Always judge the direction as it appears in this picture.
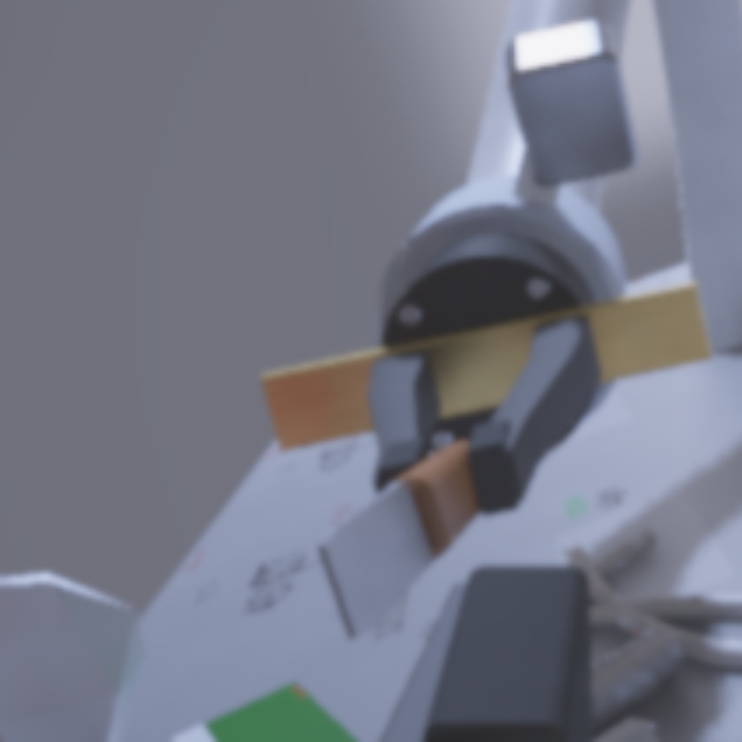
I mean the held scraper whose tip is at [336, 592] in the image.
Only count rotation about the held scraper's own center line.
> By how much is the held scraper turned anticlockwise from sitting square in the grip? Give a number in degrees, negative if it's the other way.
7

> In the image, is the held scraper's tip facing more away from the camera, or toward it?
toward
